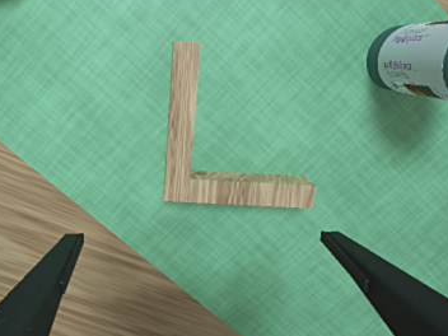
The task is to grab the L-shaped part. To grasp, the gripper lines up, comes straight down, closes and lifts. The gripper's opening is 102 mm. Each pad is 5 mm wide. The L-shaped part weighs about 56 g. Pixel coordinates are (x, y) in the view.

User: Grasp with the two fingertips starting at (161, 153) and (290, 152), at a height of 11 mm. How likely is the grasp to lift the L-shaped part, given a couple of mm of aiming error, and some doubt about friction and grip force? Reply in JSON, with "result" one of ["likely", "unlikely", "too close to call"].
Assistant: {"result": "likely"}
